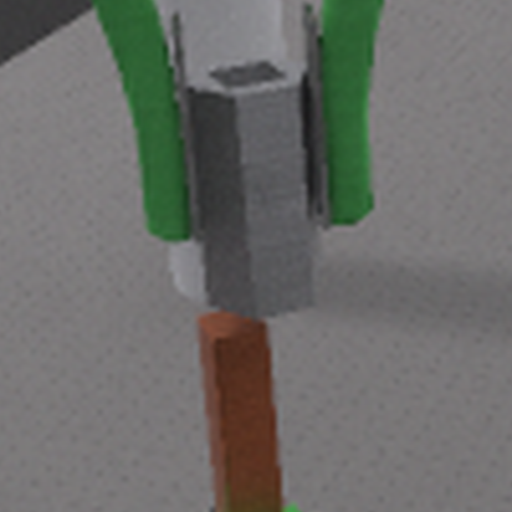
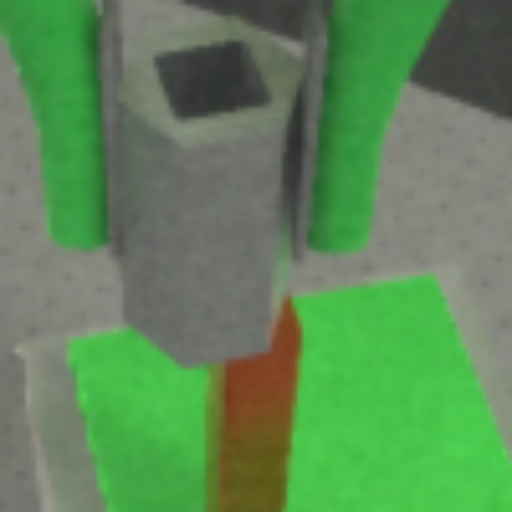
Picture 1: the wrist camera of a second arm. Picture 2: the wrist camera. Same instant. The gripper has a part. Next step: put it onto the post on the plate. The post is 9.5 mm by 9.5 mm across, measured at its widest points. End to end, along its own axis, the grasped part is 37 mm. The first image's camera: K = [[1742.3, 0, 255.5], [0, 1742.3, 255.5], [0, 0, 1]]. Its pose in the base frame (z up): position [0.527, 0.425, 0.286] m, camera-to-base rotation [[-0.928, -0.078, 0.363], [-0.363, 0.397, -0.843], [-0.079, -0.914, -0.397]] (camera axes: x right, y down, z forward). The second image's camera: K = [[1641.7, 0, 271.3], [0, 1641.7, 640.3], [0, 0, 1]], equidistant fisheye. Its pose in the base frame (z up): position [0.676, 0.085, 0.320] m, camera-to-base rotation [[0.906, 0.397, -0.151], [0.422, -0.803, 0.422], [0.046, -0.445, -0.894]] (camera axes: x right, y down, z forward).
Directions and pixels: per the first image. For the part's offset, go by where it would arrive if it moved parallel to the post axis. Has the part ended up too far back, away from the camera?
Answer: Yes

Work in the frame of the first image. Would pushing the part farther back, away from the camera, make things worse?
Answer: Yes

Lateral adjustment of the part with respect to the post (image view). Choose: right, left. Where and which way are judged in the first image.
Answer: Left
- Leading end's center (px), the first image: [266, 294]
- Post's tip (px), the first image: [231, 321]
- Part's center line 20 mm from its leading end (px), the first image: [256, 177]
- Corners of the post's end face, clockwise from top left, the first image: [194, 316], [250, 304], [269, 327], [212, 339]
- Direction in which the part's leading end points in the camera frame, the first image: [0.08, 0.91, 0.40]
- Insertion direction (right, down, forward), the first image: [0.08, 0.91, 0.40]
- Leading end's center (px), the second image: [206, 305]
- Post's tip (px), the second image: [255, 313]
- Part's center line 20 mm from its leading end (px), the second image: [208, 190]
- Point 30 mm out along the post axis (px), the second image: [266, 138]
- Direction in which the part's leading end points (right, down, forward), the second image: [-0.05, 0.45, 0.89]
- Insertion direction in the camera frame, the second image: [-0.05, 0.45, 0.89]
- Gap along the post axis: 3 mm
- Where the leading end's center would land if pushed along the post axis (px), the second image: [205, 323]
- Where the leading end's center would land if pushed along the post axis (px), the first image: [267, 313]
